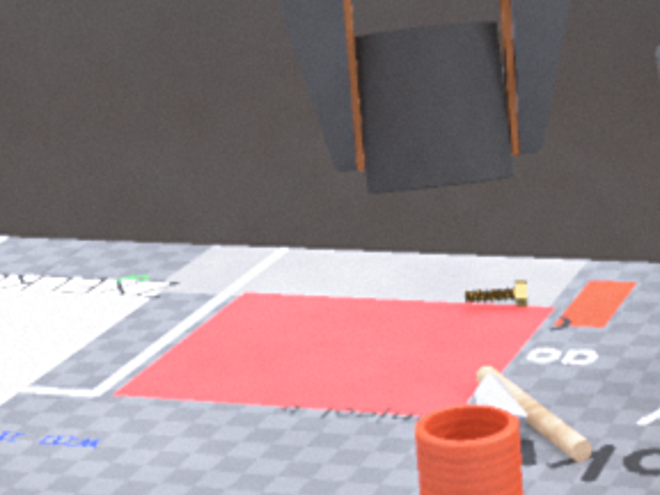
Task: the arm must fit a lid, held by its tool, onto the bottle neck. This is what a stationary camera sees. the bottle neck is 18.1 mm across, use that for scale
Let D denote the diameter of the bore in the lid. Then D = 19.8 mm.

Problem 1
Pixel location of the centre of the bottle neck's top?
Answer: [466, 423]
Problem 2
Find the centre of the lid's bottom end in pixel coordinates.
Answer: [441, 185]
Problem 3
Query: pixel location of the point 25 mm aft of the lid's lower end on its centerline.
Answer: [423, 34]
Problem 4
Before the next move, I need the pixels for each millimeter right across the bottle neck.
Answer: 5.8
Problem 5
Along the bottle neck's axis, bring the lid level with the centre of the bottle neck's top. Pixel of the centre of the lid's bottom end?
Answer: [459, 431]
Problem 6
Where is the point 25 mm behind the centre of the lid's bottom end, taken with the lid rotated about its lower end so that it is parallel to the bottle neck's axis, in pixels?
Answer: [430, 36]
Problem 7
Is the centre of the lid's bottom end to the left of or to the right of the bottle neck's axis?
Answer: Left
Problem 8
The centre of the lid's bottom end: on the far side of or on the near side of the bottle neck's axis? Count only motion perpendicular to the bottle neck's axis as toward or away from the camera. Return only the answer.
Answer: Near side
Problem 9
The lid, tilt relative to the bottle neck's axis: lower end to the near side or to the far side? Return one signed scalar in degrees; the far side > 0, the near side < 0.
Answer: -14
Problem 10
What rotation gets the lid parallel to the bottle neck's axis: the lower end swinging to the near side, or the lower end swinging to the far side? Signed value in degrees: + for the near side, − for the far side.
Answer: -14
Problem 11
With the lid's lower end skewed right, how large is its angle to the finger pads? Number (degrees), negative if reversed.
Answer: +1
